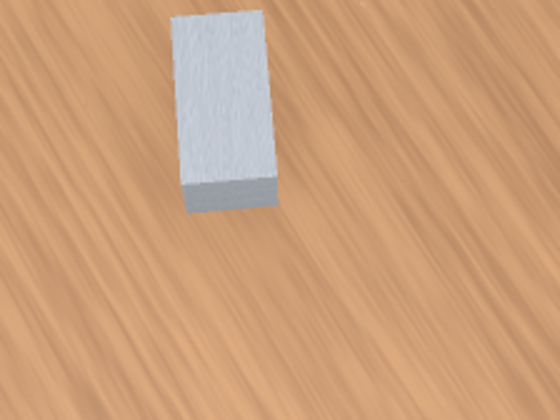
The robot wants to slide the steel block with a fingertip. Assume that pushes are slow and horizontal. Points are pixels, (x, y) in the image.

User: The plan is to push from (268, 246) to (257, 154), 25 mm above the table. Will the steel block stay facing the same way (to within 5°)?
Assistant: No.
